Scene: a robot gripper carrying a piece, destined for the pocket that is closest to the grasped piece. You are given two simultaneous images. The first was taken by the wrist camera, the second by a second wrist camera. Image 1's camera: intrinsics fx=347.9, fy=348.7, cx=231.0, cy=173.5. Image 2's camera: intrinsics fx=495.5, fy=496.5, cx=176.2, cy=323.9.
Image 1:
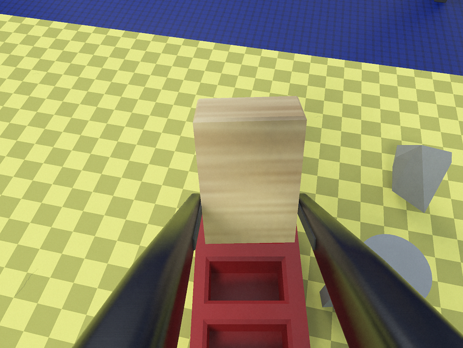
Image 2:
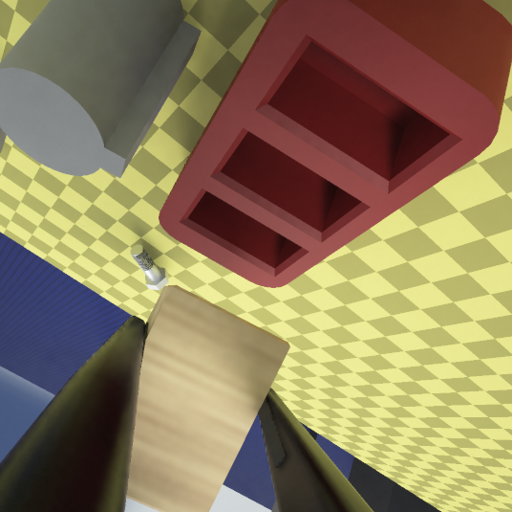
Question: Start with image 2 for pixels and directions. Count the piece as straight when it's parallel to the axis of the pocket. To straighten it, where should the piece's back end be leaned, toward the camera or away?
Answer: It should be leaned toward the camera.

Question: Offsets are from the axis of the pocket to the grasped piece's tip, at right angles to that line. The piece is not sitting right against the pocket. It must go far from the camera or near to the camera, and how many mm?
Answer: Near to the camera, by 9.6 mm.

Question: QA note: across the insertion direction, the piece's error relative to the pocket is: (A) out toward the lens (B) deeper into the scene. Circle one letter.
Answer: B

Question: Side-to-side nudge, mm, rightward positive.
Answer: 2.7 mm

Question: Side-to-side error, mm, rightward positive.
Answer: -2.7 mm

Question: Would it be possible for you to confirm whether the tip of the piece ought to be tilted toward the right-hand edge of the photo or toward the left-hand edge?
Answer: It ought to be tilted toward the left-hand edge.

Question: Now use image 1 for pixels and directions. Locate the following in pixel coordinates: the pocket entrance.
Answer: [246, 279]

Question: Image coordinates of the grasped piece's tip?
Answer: [249, 229]

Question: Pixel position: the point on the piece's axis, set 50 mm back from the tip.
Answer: [248, 126]

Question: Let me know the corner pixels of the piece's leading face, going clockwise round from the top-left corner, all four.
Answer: [210, 217], [286, 215], [291, 242], [207, 243]

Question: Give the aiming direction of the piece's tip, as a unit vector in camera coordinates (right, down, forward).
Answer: [0.03, 0.82, 0.57]

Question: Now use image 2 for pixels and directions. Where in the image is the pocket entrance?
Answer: [286, 190]

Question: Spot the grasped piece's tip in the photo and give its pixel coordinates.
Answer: [225, 312]

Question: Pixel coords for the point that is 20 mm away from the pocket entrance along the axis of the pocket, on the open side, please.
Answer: [265, 242]

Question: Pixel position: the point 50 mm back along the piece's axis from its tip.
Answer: [149, 467]

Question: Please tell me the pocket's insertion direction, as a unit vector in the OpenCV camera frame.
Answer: [0.38, -0.84, 0.38]

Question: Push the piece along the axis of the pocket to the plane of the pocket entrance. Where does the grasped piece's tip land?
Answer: [269, 206]

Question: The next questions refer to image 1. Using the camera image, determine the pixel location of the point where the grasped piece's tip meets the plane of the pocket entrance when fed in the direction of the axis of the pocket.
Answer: [245, 260]
